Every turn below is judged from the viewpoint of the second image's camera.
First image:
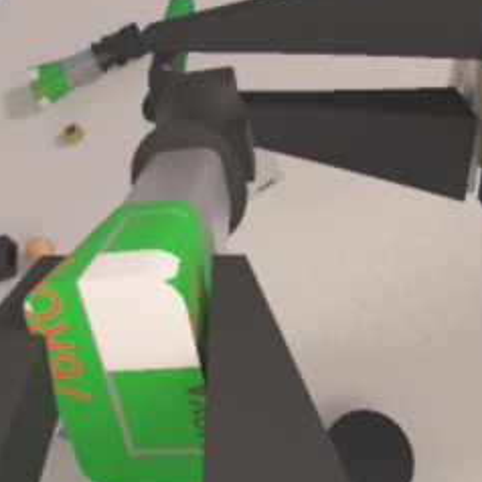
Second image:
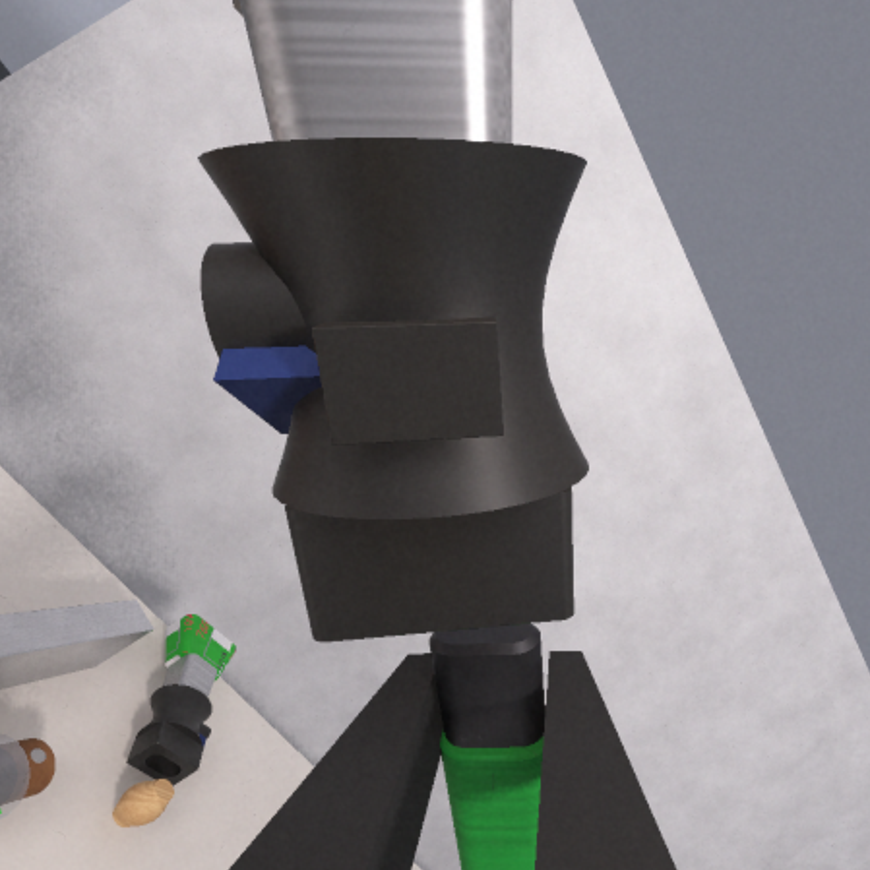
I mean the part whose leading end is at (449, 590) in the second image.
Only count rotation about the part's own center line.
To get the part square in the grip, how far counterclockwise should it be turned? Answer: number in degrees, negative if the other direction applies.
-9
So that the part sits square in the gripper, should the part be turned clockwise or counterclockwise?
clockwise
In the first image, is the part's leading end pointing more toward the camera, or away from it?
away
